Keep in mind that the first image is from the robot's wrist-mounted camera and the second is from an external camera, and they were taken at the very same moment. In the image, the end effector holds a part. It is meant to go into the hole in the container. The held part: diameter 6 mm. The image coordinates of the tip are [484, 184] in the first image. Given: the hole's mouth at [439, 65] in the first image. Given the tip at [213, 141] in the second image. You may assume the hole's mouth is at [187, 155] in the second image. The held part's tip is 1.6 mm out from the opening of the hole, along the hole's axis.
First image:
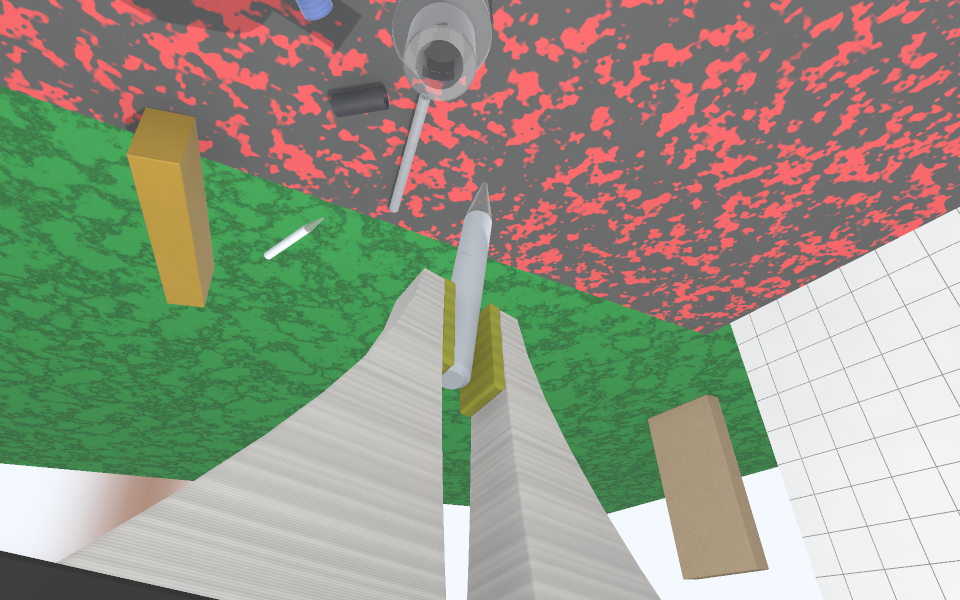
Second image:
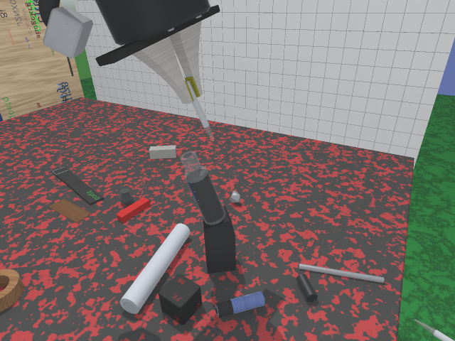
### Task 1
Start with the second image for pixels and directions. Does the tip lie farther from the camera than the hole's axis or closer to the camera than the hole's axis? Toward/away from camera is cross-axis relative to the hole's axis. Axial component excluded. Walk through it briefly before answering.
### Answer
The second image: tip at [213, 141], hole at [187, 155]
The first image: tip at [484, 184], hole at [439, 65]
Let g be the gap along the axis, d the offset away from the second image's camera, and s the offset to the right in the second image
s ≈ 29.0 mm
In the second image it looks 2.7 mm out along the axis: 0.91 g + 0.42 d - 0.02 s = 2.7
In the first image it looks 13.3 mm across the axis (right is positive): 0.95 d + 0.31 s = 13.3
Solving: g = 1.5 mm, d = 4.5 mm
=> Farther
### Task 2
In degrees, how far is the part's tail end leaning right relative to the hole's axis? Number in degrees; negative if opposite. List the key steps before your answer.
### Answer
Tip at [213, 141]
30 mm back along its center line: [201, 115]
If it were straight, that would be at [203, 113]
The difference has a component of 2.3 px left
At about 1.06 px/mm, that's 2.3 / 1.06 = 2.2 mm
Its tail end leans asin(2.2 / 30) = 4° that way, so its tip points right
=> -4
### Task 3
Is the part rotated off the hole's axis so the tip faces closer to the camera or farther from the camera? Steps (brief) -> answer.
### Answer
If it were straight, the part would be seen about 66° from end-on
It's seen about 60° from end-on
Its tail end leans 66 - 60 = 6° closer to the camera, so its tip points farther from the camera
=> Farther
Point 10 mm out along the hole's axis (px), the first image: [438, 82]
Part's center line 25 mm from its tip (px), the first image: [475, 238]
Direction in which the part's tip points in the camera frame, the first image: [0.10, -0.62, 0.78]
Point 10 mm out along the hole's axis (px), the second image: [183, 146]
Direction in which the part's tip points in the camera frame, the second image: [0.34, 0.73, 0.59]
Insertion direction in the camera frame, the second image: [0.31, 0.81, 0.50]
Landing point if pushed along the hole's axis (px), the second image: [214, 142]
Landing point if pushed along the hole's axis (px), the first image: [484, 180]
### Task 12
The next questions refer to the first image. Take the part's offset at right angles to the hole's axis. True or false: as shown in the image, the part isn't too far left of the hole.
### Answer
True
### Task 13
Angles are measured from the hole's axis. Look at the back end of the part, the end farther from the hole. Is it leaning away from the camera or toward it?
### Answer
Toward it
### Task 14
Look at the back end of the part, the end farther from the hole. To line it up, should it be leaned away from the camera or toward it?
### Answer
Away
